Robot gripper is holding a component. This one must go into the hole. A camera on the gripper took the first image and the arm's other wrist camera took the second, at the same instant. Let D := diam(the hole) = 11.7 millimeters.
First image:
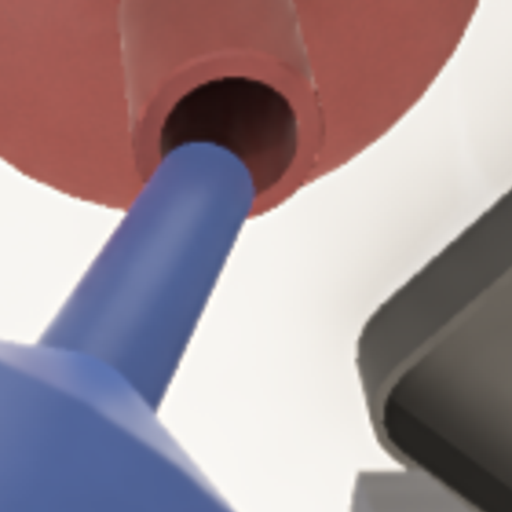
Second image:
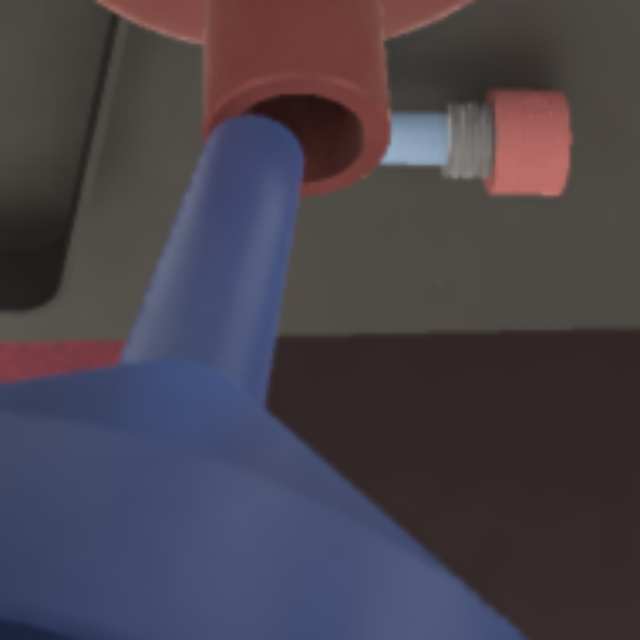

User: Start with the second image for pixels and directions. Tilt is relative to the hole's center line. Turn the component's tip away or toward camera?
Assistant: toward
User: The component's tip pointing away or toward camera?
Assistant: away
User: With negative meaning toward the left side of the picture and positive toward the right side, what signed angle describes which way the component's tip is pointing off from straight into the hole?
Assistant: +8°
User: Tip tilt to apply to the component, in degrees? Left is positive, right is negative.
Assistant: +8°
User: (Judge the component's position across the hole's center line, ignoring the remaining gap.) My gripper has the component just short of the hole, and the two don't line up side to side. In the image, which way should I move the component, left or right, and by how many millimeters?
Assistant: Right, 3.7 mm
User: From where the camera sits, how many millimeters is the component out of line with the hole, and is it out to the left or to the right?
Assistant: 3.7 mm, to the left
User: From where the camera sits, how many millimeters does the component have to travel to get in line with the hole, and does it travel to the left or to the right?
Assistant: 3.7 mm, to the right
